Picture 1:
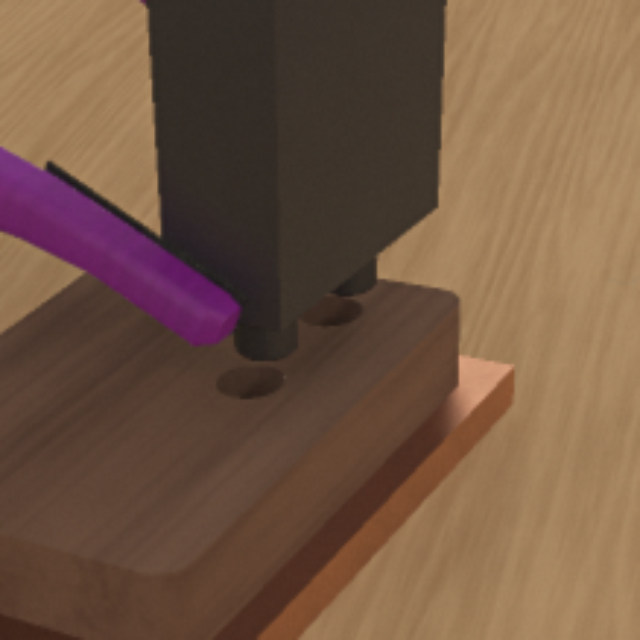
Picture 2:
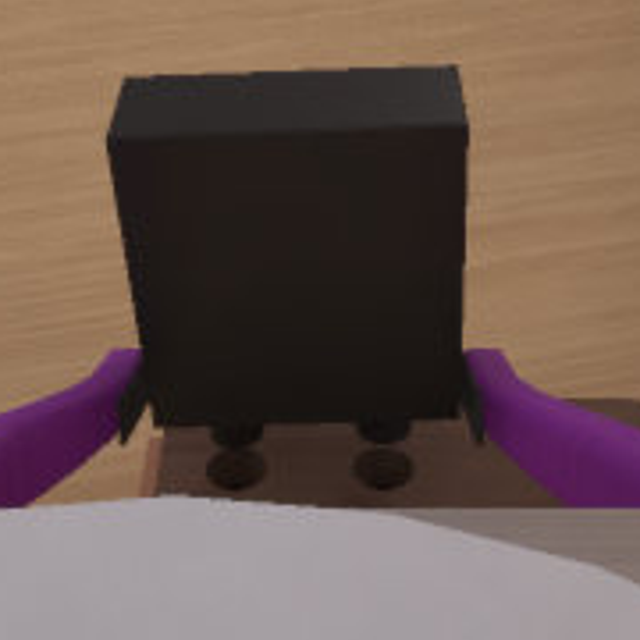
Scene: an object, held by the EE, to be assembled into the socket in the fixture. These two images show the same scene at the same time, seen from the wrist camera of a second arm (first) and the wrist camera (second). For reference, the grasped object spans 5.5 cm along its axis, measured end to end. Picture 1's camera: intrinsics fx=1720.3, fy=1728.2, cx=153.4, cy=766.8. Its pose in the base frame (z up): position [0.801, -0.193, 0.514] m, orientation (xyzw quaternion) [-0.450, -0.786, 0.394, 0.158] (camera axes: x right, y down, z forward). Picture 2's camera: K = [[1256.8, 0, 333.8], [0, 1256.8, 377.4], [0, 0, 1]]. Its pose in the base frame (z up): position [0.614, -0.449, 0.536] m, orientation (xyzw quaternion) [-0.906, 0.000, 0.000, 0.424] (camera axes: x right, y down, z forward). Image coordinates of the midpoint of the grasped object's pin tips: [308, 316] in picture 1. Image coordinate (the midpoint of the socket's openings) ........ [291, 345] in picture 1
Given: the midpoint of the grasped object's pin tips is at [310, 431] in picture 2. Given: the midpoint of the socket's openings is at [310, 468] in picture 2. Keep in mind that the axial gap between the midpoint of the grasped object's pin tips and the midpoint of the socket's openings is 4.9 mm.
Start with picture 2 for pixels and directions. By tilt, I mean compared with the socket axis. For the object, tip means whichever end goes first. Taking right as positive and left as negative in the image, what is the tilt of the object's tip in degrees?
2°
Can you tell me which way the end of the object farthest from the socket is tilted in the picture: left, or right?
Left
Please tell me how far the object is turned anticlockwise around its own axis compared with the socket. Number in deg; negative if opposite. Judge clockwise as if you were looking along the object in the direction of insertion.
0
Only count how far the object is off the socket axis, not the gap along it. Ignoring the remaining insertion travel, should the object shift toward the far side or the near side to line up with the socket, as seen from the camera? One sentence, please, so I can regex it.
It should shift toward the near side.
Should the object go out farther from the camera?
No
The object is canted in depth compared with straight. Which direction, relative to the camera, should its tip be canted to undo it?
Away from the camera
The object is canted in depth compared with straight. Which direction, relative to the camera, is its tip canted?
Toward the camera
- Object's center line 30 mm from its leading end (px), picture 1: [306, 93]
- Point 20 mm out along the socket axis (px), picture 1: [283, 207]
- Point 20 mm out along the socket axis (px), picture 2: [308, 367]
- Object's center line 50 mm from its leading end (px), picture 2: [290, 136]
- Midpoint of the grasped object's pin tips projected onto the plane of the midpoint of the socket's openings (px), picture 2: [310, 455]
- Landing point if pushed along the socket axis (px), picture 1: [309, 349]
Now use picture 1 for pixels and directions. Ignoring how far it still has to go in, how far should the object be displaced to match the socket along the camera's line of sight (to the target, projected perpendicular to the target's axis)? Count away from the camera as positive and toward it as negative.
+2 mm
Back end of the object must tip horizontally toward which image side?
Left
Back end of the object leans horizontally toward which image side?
Right
